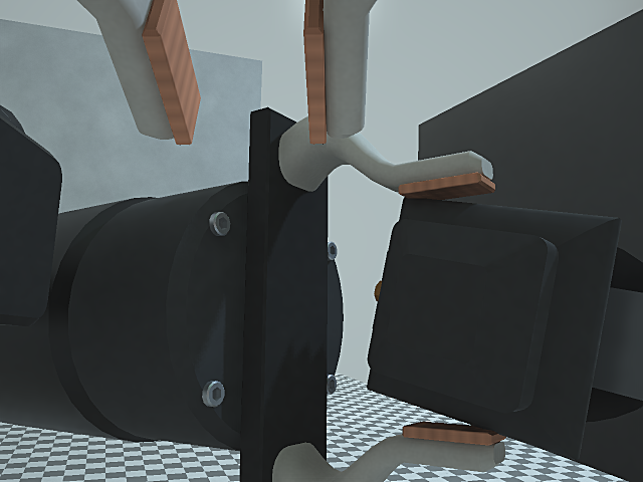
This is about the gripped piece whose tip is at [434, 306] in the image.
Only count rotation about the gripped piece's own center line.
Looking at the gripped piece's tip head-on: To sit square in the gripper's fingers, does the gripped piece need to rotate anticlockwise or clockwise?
Anticlockwise

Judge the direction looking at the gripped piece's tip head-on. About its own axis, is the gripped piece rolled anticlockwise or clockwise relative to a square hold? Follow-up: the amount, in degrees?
Clockwise, 13°
